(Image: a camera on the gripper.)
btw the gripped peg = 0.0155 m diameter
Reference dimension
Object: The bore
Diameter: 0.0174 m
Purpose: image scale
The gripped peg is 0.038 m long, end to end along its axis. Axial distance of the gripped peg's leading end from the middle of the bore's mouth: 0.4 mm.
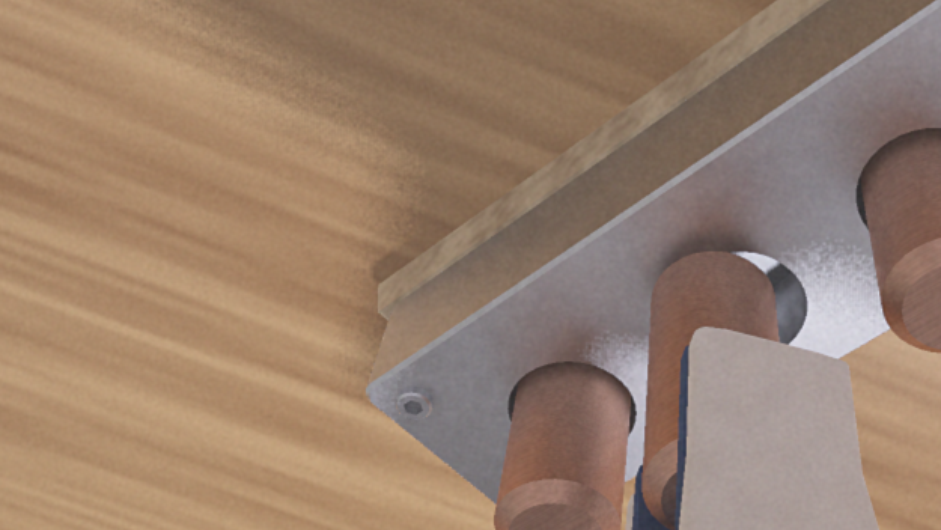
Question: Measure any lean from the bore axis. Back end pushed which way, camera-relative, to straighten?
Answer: Away from the camera.

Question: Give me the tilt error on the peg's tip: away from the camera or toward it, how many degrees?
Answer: Away from the camera, 2°

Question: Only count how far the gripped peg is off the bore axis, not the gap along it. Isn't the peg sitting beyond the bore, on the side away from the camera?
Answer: No

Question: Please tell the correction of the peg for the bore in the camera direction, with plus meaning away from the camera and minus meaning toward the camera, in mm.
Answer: +2.5 mm

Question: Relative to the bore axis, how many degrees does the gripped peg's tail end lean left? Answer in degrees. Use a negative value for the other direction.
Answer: -1
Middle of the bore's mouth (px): (739, 308)
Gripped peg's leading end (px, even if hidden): (713, 294)
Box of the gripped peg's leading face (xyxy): [667, 256, 758, 331]
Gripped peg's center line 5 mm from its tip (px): (713, 317)
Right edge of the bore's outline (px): (807, 307)
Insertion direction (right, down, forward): [0.00, -0.60, 0.80]
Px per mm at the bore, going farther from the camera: 6.3
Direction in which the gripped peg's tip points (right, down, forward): [-0.01, -0.58, 0.82]
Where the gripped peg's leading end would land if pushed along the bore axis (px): (713, 293)
